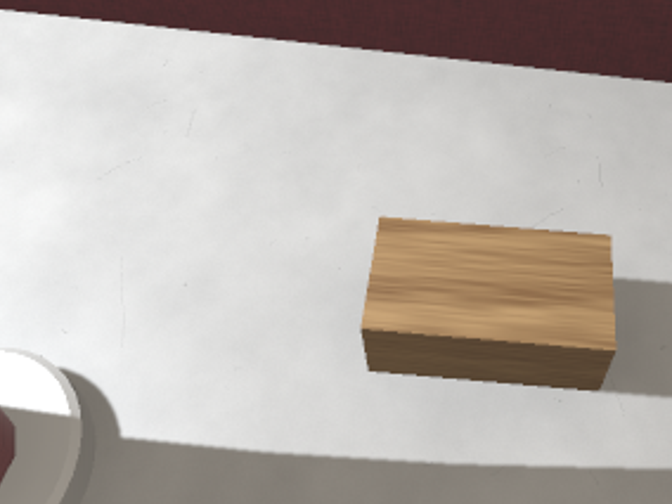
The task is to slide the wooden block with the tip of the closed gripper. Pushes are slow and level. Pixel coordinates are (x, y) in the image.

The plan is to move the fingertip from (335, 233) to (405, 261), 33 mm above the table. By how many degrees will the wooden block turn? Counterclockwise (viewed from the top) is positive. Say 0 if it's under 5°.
0
